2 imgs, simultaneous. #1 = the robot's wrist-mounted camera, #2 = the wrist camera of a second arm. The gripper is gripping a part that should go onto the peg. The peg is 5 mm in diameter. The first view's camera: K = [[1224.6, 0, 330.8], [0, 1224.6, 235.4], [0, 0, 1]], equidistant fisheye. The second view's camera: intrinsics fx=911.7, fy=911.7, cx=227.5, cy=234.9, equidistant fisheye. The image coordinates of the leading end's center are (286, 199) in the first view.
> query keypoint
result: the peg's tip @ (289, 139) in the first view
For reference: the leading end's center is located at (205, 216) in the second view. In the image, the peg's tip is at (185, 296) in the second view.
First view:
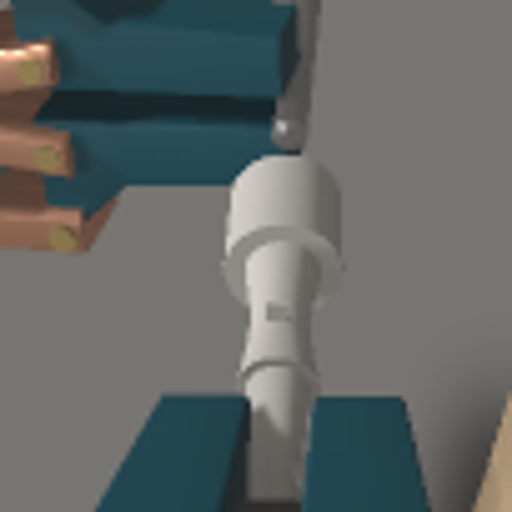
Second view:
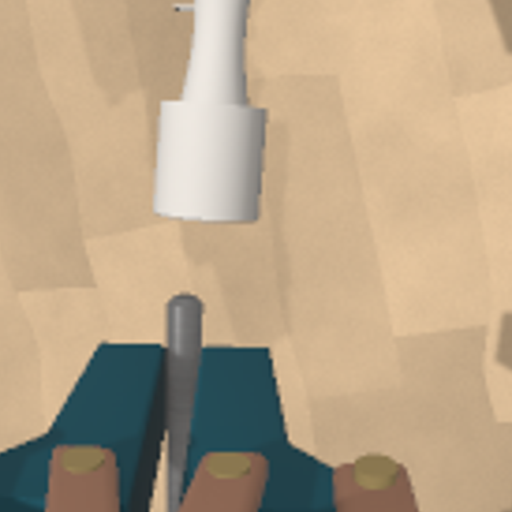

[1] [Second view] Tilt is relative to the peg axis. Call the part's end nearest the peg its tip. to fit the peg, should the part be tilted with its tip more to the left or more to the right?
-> right
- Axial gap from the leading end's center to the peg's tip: 11.3 mm
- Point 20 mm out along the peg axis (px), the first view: (279, 218)
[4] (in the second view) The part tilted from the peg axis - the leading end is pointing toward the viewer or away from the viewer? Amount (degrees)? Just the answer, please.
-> 2° toward
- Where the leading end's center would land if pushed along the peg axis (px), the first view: (291, 155)
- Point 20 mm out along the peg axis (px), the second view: (187, 152)
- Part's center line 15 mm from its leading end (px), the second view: (213, 107)
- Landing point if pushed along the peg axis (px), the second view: (204, 296)
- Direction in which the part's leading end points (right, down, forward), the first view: [0.00, -0.61, 0.79]
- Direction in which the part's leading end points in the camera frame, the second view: [-0.08, 0.99, 0.12]
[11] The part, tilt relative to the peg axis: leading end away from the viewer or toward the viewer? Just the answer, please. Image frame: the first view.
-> Toward
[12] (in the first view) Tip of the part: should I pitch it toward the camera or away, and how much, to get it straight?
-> Away, 3°
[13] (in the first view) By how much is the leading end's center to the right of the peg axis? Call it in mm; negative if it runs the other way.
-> 0.6
